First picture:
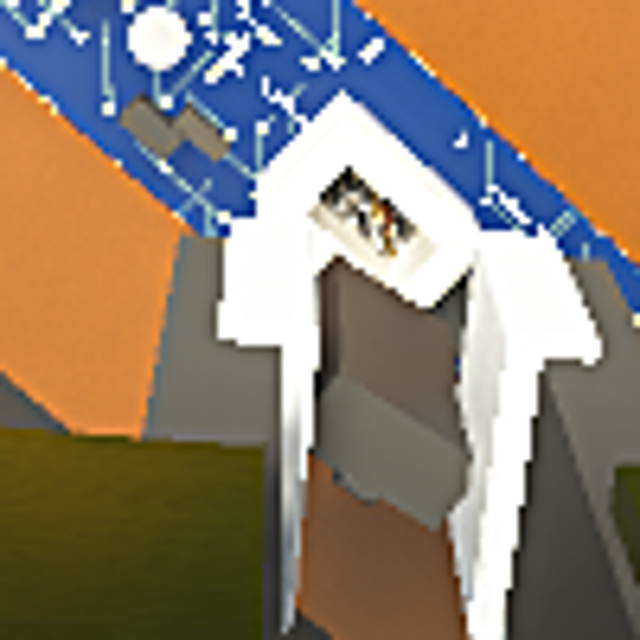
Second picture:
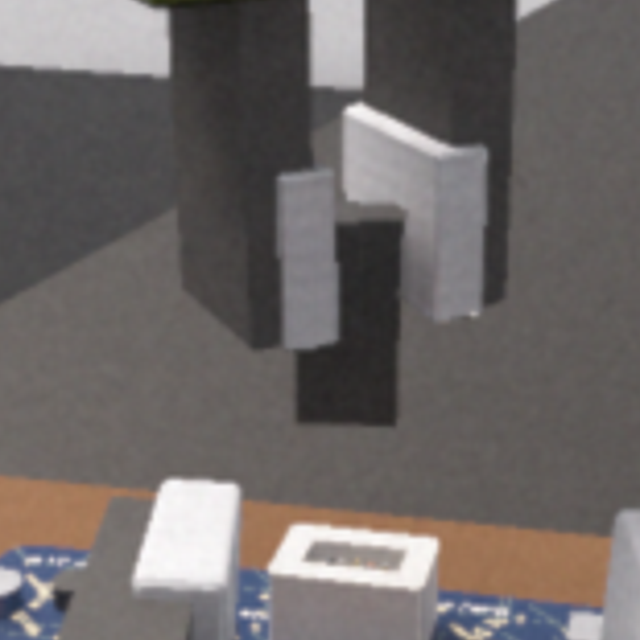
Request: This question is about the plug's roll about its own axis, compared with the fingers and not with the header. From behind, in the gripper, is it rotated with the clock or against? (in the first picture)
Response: with
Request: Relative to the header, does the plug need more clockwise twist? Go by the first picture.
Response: Yes.
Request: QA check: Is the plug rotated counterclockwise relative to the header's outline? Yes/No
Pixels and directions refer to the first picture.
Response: Yes
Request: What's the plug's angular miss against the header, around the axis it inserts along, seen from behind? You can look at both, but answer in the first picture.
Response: 8 degrees counterclockwise
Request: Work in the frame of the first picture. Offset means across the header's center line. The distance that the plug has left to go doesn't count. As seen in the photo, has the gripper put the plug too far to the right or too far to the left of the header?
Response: It has put it too far to the left.
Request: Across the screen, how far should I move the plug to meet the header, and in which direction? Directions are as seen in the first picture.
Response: 2 mm to the right
